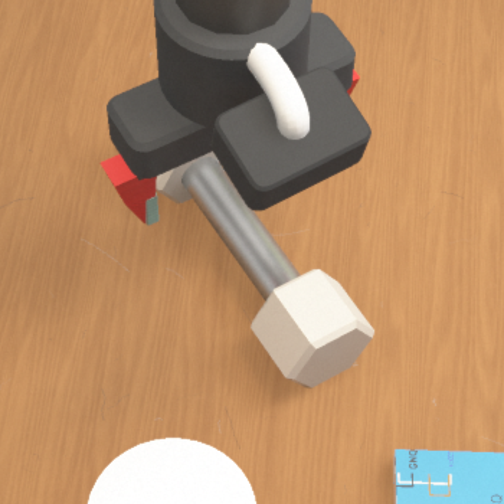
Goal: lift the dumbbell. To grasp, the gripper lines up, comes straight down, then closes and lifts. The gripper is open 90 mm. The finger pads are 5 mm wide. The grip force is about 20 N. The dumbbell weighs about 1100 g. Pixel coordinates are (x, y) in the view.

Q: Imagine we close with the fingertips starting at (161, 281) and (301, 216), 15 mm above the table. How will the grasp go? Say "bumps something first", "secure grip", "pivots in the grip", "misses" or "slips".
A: secure grip
